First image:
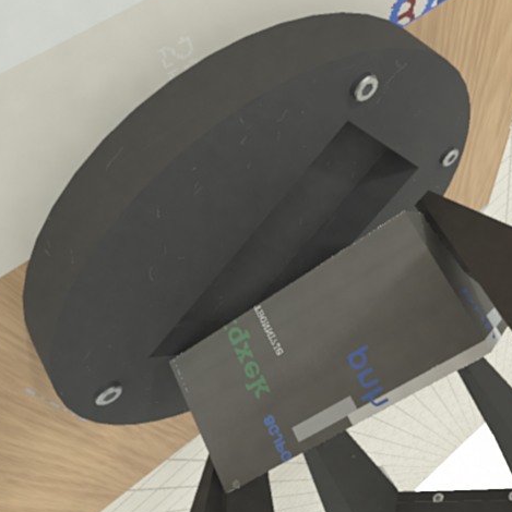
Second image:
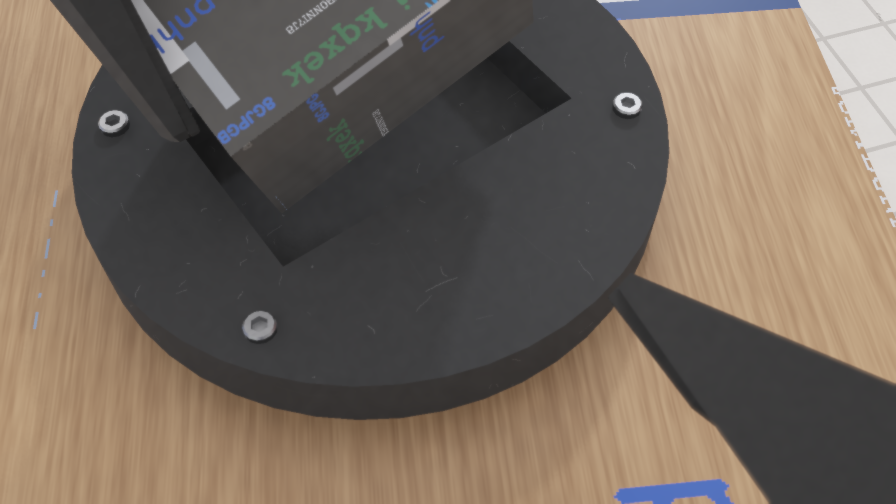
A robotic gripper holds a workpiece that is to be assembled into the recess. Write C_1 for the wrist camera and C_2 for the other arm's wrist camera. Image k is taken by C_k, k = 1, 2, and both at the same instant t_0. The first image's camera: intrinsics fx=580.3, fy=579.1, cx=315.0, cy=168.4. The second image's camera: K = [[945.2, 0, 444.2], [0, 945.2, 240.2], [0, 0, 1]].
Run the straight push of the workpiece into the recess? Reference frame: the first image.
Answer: No. Swing the workpiece's back end 12 deg right and 14 deg towards the camera, pivoting on its leading end. Move the workpiece 4.9 mm away from the camera. Then push it straight in.
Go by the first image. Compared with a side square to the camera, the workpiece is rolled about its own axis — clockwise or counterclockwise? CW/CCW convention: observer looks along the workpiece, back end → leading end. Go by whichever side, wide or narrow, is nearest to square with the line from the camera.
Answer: Counterclockwise
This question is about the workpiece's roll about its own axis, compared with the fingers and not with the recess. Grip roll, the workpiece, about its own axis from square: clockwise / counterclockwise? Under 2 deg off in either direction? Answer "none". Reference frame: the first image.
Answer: none
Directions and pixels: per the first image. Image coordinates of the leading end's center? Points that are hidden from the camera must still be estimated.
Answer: x=313, y=284
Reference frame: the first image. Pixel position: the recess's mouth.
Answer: x=296, y=253
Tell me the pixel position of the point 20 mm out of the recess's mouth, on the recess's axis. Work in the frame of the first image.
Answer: x=349, y=316
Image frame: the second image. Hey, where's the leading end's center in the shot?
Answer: x=355, y=53
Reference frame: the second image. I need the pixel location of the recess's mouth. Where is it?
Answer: x=372, y=108
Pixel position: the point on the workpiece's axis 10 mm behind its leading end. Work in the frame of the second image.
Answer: x=343, y=26
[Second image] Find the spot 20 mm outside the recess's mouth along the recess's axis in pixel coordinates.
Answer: x=366, y=33
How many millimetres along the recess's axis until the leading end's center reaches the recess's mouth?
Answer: 10.9 mm
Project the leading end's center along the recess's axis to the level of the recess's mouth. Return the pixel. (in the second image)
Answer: x=359, y=92
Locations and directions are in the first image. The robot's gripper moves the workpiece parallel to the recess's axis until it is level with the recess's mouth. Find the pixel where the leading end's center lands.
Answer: x=285, y=251
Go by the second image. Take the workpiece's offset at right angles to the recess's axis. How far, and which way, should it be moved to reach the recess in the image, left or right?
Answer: 2.3 mm right
